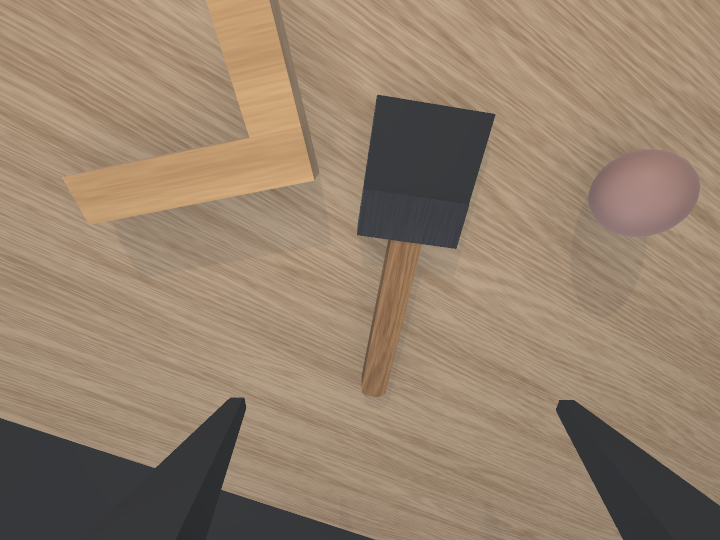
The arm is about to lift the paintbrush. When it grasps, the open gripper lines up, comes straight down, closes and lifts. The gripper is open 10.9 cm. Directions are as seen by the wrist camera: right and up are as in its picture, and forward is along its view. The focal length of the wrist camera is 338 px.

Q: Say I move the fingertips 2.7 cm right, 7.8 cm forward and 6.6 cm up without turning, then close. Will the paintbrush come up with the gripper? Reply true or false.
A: true

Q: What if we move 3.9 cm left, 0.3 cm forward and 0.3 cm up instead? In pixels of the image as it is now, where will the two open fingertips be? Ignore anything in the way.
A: [137, 390] and [443, 393]

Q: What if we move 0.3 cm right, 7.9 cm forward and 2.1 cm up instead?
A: [297, 313] and [484, 315]

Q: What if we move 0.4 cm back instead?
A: [240, 407] and [565, 409]

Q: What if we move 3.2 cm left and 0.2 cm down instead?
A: [152, 406] and [465, 409]
